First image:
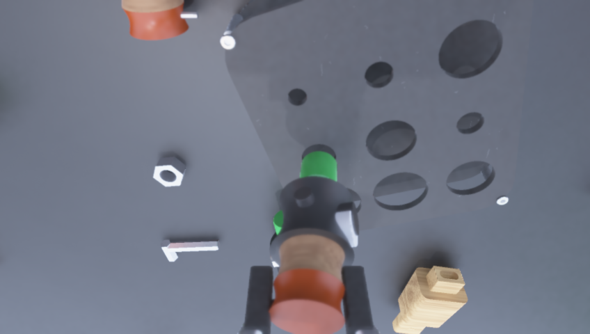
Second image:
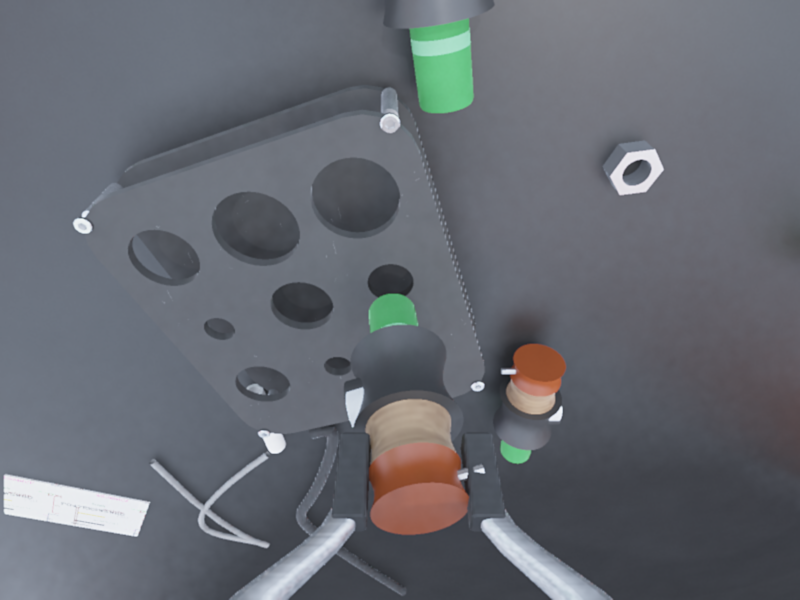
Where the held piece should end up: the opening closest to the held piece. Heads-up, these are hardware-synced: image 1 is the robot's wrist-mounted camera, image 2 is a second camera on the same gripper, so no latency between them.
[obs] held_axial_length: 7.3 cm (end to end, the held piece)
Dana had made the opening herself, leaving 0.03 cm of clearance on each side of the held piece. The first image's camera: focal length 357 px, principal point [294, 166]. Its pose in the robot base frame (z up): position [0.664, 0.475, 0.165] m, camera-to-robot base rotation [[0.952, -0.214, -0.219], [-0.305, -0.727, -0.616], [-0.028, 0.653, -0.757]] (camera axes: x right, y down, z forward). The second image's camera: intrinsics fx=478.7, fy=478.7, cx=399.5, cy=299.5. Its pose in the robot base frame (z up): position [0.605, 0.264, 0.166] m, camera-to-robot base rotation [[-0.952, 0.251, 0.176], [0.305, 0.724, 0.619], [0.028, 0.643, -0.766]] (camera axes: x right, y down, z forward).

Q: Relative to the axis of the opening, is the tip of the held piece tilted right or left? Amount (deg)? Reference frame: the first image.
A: 4.6 degrees right
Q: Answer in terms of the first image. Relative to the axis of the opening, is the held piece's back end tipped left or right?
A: left
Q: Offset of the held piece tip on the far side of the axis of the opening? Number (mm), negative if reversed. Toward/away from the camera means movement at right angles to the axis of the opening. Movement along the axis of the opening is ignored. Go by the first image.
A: -4.6
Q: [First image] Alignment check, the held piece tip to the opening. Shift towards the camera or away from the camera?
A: away
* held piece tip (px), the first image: [319, 164]
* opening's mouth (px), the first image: [318, 157]
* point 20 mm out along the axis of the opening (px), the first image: [319, 185]
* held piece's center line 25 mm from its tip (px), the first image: [315, 204]
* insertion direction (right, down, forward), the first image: [0.03, -0.65, 0.76]
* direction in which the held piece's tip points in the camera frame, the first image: [0.11, -0.66, 0.74]
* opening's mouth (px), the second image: [390, 282]
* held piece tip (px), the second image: [391, 311]
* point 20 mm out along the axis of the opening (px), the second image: [391, 319]
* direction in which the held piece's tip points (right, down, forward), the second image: [-0.11, -0.62, 0.77]
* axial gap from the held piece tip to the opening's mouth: 10.4 mm
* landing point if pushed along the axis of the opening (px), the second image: [391, 292]
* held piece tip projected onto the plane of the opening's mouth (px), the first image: [318, 150]
